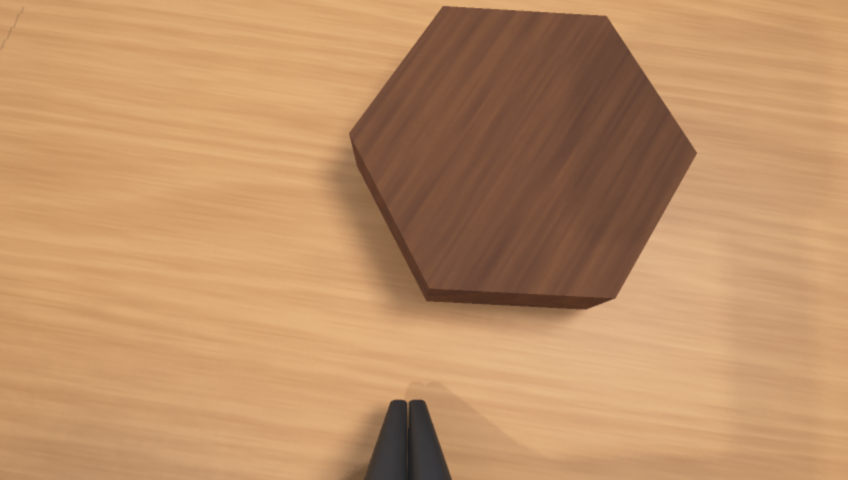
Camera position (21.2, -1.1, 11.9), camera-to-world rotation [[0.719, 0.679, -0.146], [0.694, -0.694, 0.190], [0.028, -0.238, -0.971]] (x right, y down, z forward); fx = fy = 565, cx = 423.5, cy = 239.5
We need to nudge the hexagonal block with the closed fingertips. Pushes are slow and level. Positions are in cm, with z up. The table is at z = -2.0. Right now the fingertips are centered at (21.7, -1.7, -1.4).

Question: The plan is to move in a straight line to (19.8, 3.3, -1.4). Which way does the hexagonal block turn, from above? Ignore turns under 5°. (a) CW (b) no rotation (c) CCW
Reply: b

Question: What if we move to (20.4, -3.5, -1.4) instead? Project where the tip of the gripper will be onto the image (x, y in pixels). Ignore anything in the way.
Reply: (307, 432)

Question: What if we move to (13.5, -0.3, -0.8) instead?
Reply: (206, 124)

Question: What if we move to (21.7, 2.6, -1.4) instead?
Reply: (533, 280)
